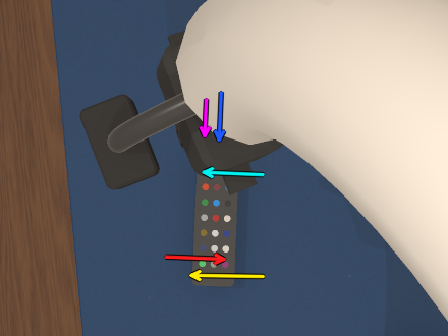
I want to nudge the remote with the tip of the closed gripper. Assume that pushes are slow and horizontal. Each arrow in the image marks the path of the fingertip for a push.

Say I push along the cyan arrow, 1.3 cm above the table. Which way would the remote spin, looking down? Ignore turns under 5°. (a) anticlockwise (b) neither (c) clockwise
a
